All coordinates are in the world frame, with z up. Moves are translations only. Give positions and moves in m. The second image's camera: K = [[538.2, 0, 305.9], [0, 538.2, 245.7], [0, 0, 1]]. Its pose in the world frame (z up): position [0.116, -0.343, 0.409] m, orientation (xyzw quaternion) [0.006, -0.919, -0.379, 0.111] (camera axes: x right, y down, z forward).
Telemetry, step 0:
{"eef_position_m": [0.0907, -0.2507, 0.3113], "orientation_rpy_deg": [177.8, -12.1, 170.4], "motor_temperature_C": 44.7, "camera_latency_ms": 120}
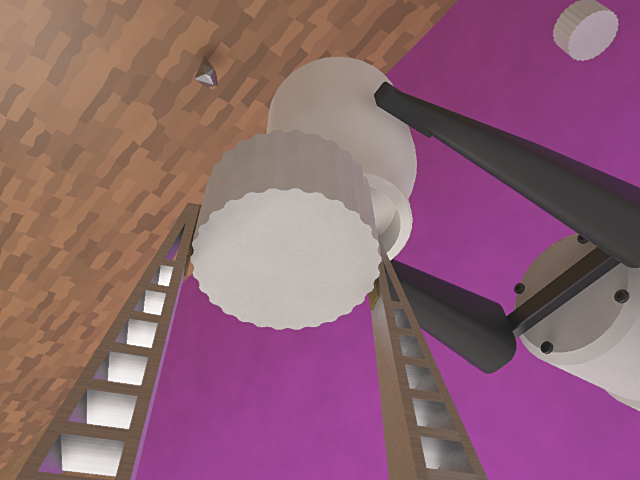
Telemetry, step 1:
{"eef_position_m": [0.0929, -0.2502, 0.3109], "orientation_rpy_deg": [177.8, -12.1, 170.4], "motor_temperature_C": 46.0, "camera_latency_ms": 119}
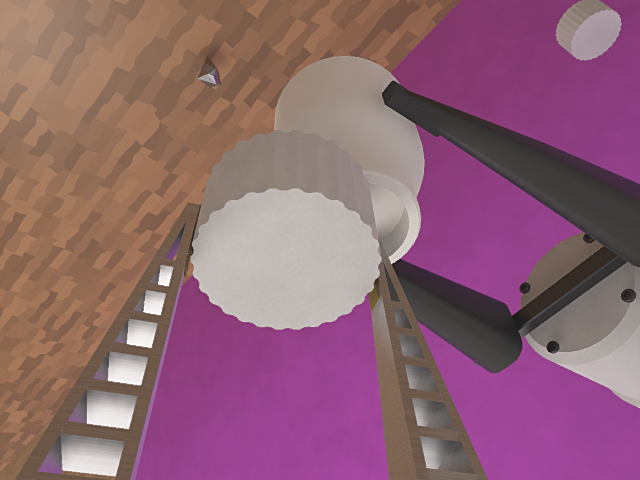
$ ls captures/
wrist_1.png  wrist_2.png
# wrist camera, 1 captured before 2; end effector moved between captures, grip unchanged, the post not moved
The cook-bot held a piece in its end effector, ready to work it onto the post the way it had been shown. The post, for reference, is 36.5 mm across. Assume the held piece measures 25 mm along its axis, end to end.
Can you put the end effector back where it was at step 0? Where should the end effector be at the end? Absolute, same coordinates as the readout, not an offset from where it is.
[0.0907, -0.2507, 0.3113]
